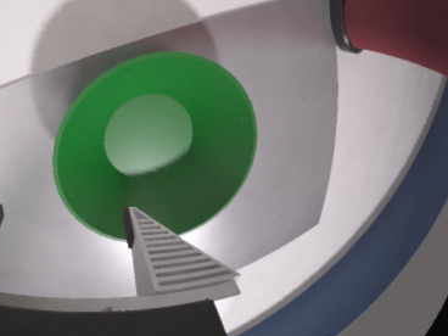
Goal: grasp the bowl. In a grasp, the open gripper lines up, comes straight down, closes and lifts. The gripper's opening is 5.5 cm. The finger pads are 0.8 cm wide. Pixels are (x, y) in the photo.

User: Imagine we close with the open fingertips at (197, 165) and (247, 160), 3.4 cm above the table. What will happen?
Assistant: It swings in the fingers, since they grip too far from its center of mass.
